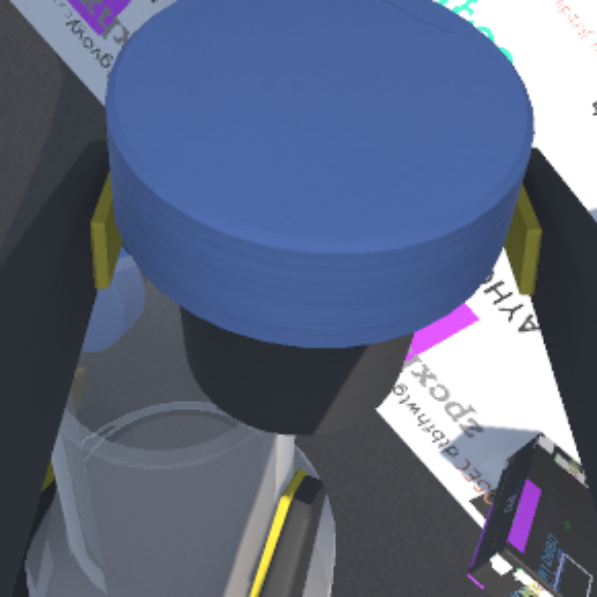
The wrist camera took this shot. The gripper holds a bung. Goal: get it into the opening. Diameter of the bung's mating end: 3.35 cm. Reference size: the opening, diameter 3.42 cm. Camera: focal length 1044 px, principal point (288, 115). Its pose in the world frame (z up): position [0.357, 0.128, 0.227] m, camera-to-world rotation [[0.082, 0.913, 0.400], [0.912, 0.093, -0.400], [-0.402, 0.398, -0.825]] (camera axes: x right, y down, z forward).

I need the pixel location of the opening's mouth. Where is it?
(167, 347)
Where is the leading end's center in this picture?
(294, 338)
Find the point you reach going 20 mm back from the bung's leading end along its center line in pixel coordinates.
(305, 240)
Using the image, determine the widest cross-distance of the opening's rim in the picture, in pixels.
231
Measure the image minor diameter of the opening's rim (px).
188
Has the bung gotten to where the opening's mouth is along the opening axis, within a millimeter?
No
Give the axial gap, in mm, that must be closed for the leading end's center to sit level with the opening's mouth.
11.2 mm
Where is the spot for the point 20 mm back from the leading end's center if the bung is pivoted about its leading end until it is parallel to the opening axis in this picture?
(300, 240)
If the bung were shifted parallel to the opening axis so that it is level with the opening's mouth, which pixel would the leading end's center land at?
(292, 385)
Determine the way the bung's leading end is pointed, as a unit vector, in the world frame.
[0.94, -0.25, -0.22]
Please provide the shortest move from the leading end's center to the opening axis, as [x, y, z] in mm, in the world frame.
[-3.9, -19.2, 2.0]
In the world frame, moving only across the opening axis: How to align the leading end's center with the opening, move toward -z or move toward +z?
+z
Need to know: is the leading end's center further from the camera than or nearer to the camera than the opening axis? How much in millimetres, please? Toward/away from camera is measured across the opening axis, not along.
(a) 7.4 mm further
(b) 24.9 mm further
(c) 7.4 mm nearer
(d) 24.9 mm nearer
c
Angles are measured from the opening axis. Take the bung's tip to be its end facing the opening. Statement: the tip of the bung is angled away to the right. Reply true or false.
false
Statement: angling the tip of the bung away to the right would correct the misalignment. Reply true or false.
true
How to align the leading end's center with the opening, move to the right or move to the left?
Left
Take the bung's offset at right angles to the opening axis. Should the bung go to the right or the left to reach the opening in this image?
The left
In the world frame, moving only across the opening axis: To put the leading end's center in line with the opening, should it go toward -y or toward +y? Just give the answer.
-y
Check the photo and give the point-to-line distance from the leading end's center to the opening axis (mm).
19.7
